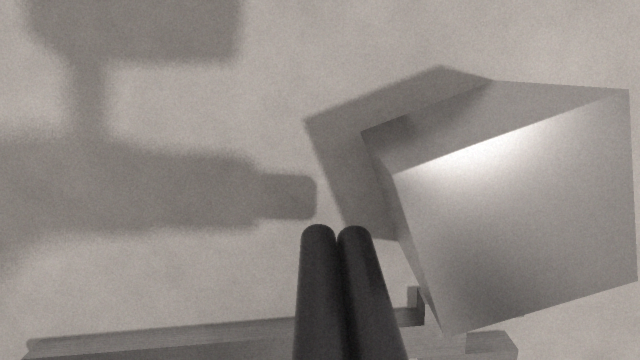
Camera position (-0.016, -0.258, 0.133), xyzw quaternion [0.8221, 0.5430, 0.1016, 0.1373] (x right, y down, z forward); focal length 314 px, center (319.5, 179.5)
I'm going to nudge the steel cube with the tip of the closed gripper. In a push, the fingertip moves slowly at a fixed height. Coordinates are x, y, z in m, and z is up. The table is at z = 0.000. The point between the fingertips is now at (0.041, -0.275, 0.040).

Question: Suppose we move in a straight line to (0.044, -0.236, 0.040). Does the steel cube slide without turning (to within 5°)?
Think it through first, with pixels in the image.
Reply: The push goes from (334, 251) to (444, 218).
In the image, it goes mostly right.
The center of mass is at (473, 192). Projected to the push's height, it's at (489, 204).
The push's line passes through the center of mass.
Pushing right, through the center of mass, slides it with almost no turn.
Answer: Yes
